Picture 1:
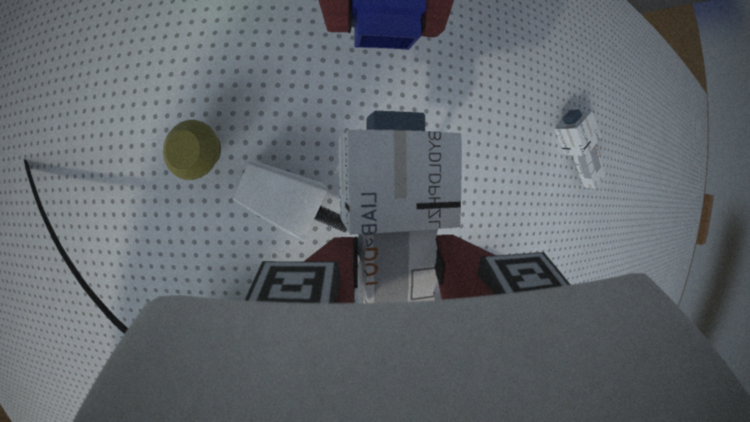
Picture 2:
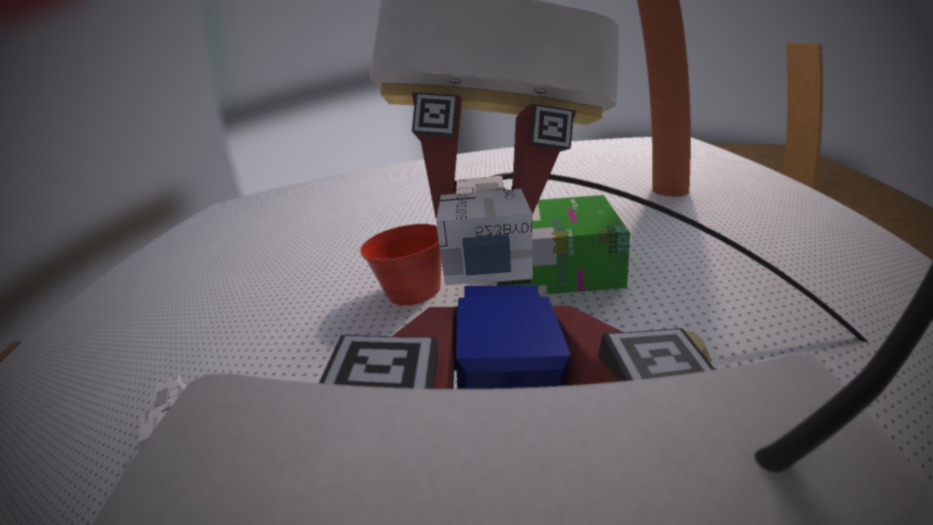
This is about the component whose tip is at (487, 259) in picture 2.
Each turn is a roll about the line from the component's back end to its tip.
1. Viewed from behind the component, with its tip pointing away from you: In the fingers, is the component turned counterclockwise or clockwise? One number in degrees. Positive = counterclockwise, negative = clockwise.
-10
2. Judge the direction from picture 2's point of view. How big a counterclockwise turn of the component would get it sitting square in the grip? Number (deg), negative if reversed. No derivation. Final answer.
-10
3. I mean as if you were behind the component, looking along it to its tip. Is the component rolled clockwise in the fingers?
Yes
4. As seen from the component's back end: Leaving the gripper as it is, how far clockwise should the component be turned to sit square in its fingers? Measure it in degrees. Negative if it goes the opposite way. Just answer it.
-10
